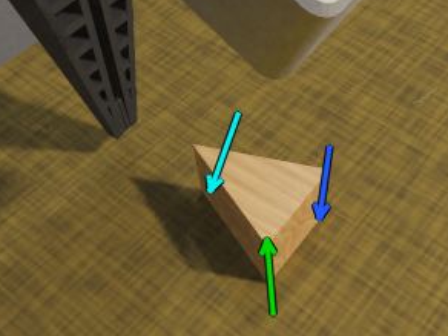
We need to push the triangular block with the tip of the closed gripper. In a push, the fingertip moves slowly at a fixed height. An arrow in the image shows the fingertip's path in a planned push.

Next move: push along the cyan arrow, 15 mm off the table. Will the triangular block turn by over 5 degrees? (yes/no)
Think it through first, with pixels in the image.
The push goes from [238, 113] to [210, 190].
In the image, it goes mostly down.
The center of mass is at [263, 207].
The push's line passes left of the center of mass.
Pushing down, left of the center of mass, turns it counterclockwise.
Answer: yes
